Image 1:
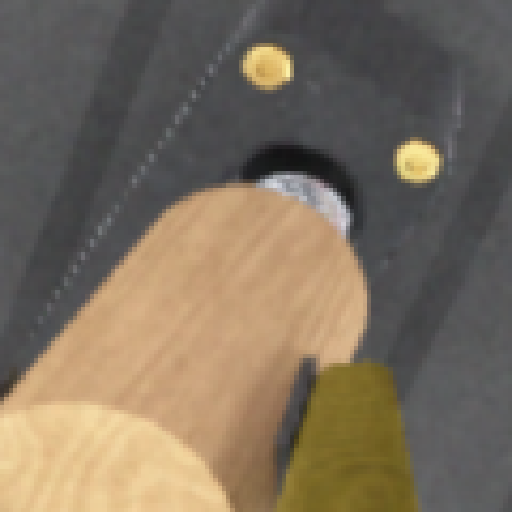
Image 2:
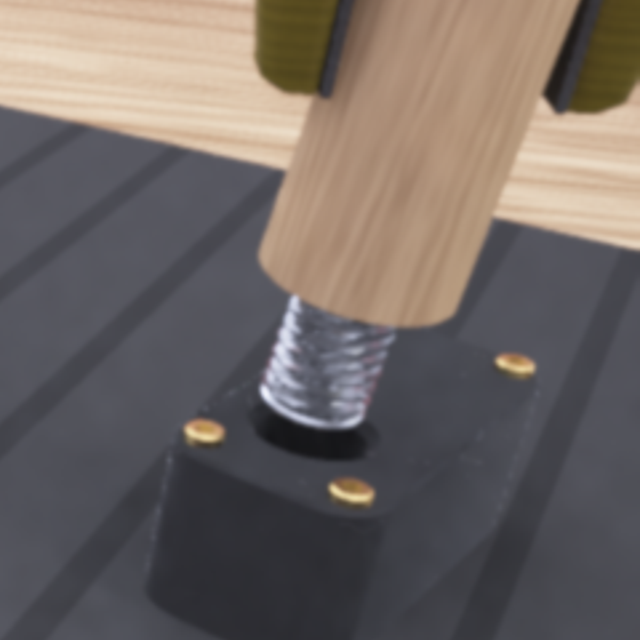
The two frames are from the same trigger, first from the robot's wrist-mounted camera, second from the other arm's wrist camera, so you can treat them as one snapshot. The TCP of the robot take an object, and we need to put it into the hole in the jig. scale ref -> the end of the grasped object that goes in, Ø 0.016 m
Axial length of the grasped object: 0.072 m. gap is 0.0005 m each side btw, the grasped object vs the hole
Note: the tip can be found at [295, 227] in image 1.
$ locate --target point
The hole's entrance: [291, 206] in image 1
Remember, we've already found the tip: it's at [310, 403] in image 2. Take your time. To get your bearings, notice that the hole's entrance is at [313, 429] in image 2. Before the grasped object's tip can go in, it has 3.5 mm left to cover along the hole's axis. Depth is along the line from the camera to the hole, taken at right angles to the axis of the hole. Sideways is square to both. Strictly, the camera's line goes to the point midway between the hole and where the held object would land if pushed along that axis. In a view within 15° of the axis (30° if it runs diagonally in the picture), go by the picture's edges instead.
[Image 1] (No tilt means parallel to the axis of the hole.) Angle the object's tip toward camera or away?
toward
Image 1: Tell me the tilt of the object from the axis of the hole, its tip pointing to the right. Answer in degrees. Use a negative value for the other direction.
+6
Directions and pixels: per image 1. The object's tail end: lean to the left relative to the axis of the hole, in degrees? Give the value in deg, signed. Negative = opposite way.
+6
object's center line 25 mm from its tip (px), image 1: [241, 308]
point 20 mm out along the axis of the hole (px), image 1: [263, 277]
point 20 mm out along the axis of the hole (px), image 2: [344, 307]
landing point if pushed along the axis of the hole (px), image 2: [305, 424]
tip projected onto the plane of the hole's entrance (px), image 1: [299, 215]
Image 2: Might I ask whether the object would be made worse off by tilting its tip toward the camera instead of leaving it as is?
No
